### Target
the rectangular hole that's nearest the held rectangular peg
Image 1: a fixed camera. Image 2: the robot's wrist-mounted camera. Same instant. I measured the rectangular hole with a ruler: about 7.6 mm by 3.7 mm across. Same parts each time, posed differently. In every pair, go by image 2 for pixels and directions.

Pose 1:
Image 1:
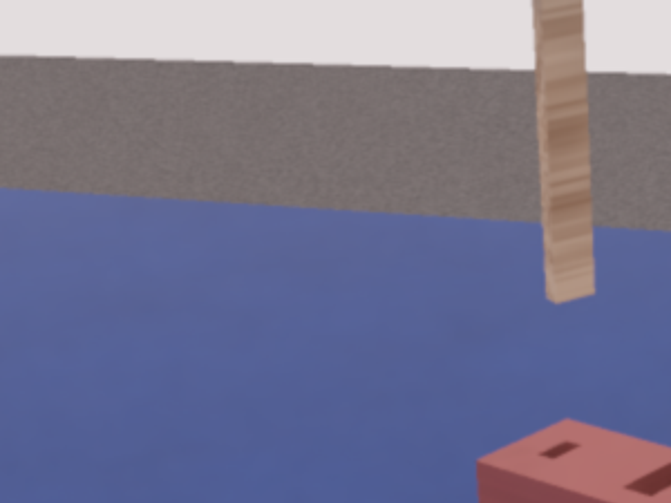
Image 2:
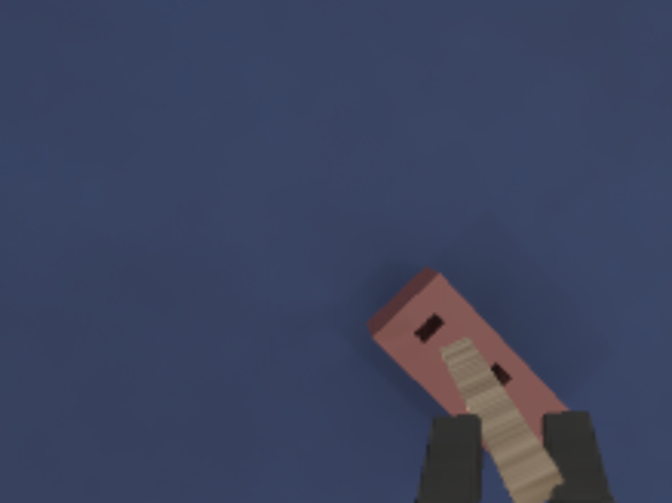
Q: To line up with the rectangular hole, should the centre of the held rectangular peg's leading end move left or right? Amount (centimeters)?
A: 0.3 cm left
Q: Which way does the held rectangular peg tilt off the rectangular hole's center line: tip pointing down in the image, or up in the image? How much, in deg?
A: 5 deg up
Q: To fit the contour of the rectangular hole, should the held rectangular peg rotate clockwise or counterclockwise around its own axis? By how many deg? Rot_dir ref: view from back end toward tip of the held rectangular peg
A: 20 deg counterclockwise
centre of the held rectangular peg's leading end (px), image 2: [456, 349]

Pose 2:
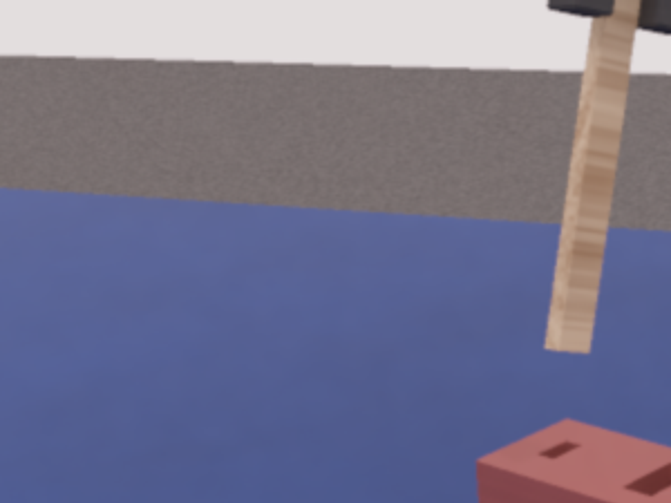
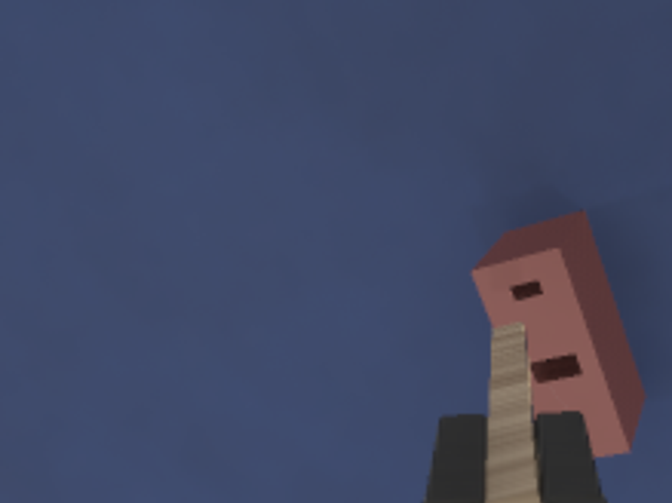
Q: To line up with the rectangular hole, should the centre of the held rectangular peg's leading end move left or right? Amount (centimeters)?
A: 0.1 cm left
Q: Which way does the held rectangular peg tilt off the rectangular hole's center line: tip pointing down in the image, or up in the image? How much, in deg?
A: 8 deg down
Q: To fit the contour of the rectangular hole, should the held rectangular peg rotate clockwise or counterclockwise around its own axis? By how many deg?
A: 5 deg counterclockwise
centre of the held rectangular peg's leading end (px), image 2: [509, 331]
